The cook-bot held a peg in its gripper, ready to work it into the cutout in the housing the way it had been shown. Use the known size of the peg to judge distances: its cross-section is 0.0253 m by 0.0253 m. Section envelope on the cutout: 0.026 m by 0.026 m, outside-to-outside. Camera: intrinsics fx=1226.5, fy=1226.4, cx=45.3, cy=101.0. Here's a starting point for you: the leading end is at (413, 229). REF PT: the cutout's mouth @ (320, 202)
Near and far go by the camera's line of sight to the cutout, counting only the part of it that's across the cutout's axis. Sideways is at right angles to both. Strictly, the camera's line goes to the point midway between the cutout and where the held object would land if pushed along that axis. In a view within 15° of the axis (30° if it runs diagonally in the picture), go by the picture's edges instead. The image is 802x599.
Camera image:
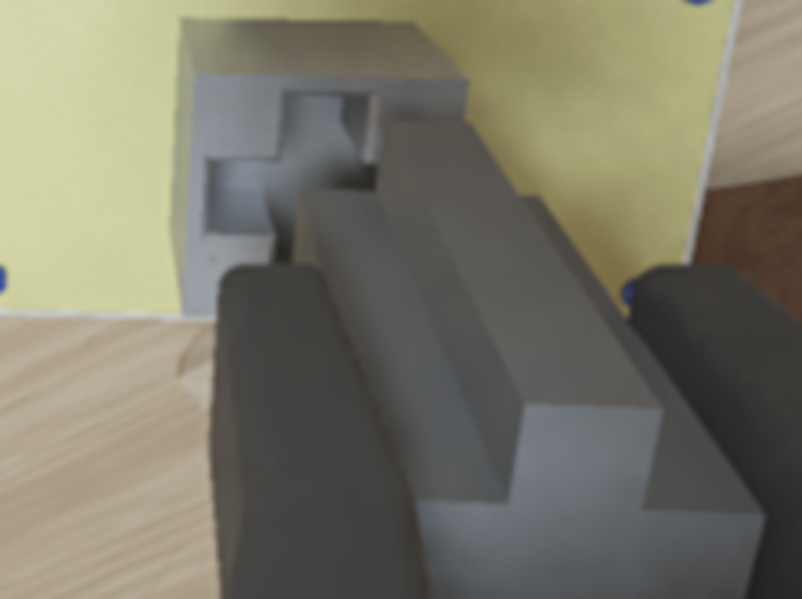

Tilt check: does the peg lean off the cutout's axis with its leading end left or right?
right

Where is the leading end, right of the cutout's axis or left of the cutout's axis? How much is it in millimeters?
7.8 mm right

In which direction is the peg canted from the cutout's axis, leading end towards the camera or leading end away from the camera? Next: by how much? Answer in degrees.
1 degree towards

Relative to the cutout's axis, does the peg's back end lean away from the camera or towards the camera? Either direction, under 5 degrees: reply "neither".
neither

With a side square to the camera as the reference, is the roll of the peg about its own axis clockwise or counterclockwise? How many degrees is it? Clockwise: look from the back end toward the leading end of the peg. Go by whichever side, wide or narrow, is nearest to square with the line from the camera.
27 degrees clockwise

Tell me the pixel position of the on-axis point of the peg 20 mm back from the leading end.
(459, 329)

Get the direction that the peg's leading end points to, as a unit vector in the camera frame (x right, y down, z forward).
[0.07, -0.36, 0.93]

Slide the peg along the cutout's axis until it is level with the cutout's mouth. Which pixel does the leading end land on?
(389, 188)

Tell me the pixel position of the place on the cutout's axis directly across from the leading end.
(339, 244)
